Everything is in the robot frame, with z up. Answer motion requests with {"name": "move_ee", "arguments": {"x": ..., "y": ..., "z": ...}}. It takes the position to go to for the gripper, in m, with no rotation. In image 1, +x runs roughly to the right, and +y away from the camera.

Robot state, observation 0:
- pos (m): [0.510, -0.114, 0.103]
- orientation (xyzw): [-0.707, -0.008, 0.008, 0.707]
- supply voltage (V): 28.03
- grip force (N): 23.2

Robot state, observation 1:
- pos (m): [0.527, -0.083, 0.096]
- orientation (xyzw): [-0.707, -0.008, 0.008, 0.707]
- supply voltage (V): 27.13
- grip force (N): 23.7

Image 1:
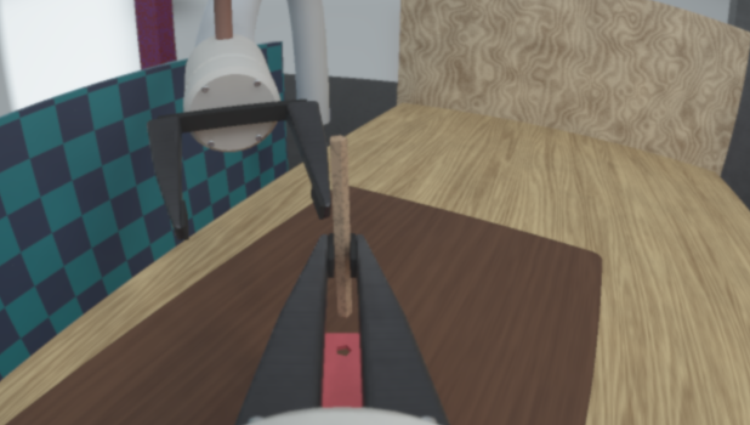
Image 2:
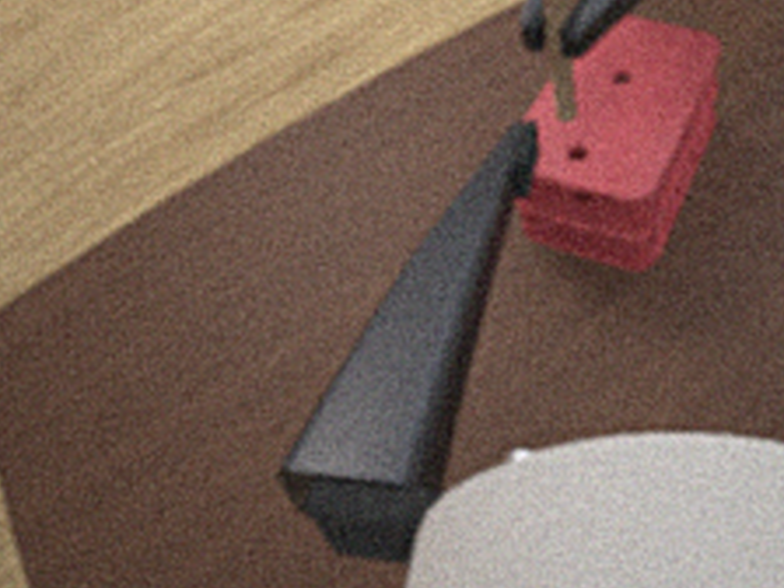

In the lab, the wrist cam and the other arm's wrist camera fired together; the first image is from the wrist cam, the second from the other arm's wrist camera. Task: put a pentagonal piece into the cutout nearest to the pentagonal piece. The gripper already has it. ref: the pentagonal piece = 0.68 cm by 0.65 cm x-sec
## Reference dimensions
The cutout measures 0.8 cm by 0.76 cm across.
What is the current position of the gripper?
[0.527, -0.083, 0.096]

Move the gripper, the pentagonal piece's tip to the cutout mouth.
{"name": "move_ee", "arguments": {"x": 0.527, "y": -0.087, "z": 0.075}}

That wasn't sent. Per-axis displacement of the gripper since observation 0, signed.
[0.017, 0.031, -0.007]
